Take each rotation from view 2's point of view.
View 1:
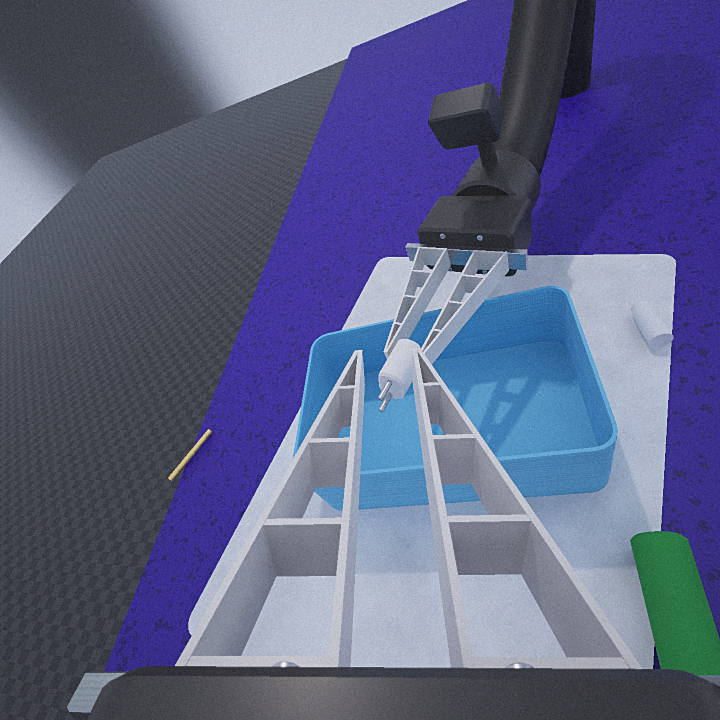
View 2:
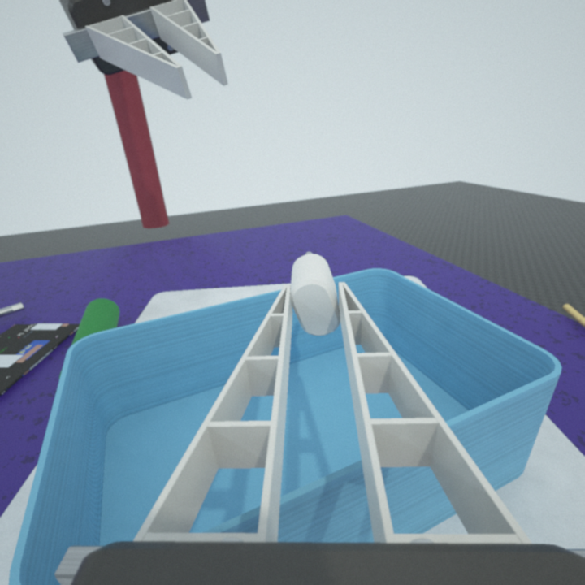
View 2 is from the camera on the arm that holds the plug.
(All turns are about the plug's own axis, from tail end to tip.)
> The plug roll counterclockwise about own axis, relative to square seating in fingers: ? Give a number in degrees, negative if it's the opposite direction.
17
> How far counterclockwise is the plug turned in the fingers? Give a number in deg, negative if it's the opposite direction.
17
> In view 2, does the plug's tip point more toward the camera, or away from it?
Away
